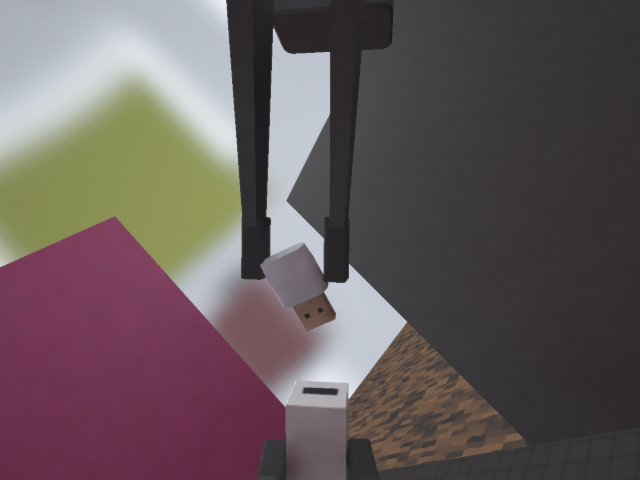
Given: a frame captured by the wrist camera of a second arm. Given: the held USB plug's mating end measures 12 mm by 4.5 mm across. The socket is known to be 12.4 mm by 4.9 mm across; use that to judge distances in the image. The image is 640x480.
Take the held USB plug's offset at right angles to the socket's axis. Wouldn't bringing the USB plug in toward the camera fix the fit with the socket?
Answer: Yes
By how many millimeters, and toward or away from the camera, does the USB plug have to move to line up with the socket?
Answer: 4.7 mm toward the camera.
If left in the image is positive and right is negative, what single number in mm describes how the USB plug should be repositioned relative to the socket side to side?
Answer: +0.7 mm
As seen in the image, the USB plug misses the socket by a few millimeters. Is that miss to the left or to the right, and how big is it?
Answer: To the right, 0.7 mm
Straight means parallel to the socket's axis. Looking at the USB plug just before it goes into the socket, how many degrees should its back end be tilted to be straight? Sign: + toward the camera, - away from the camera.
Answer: -14°
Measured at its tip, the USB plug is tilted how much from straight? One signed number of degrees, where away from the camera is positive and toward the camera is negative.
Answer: +14°
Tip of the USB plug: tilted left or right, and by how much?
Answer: Right by 27°
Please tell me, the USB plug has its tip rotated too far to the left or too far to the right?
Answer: Too far to the right.
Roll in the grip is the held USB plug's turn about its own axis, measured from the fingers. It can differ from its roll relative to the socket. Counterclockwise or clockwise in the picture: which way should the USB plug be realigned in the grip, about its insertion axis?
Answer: clockwise
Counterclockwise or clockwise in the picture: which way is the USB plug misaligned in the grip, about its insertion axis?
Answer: counterclockwise
